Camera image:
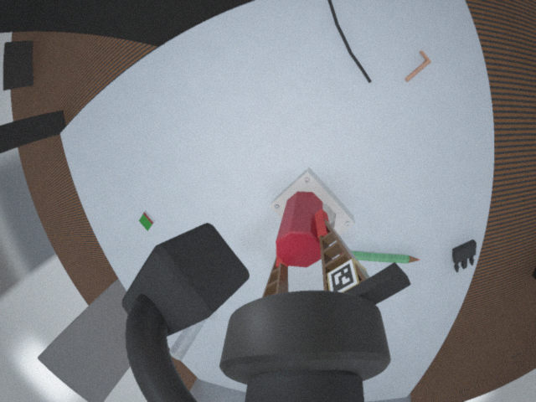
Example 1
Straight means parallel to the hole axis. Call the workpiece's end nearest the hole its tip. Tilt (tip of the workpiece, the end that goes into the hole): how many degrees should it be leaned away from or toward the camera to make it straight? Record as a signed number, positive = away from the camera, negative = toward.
5°
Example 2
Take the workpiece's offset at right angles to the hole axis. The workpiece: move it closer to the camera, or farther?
Farther
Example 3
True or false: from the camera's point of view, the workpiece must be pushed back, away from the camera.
True
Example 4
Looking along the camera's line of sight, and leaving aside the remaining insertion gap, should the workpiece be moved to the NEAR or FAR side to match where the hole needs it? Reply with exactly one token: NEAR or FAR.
FAR
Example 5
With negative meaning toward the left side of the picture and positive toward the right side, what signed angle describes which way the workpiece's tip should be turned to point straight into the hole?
+4°
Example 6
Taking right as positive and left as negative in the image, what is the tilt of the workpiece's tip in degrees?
-4°
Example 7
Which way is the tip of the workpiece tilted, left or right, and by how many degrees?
Left, 4 degrees
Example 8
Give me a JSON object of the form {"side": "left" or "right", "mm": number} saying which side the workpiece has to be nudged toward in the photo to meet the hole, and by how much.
{"side": "right", "mm": 14.5}
